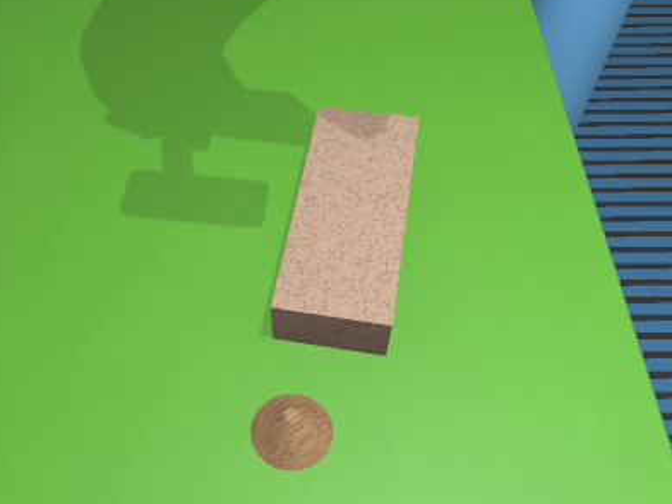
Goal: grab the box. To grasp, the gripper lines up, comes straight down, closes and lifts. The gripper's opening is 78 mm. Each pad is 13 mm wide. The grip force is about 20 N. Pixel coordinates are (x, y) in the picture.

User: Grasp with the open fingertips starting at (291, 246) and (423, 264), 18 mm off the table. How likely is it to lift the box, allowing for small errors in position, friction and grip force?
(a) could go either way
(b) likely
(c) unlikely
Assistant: a
